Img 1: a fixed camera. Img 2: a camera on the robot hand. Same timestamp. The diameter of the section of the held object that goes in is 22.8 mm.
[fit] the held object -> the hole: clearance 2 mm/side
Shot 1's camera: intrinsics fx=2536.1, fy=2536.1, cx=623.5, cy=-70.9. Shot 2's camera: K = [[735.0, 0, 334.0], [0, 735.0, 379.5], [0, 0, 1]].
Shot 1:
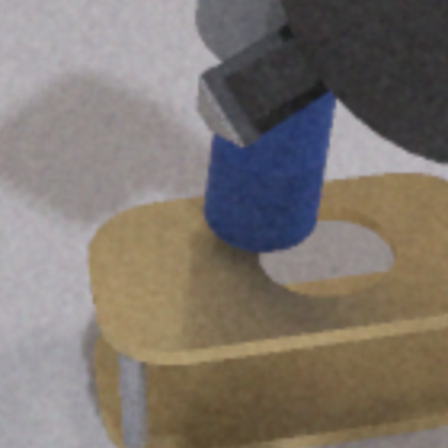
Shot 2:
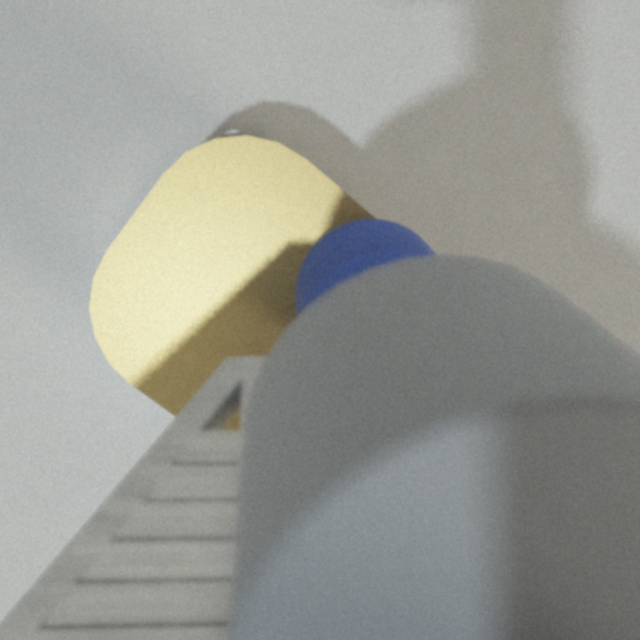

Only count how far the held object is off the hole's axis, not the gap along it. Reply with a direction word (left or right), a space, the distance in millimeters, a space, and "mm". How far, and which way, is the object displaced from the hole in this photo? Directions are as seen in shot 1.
left 13 mm

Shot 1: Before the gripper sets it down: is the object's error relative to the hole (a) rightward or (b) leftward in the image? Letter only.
b

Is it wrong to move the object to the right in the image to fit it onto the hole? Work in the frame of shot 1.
No

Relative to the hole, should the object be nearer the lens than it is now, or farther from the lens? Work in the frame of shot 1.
Nearer

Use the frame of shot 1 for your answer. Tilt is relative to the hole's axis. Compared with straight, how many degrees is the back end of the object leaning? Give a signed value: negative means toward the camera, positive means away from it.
-3°

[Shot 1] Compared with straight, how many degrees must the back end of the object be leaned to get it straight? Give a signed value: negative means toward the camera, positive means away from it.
+3°

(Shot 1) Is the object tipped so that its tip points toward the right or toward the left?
Its tip points toward the left.
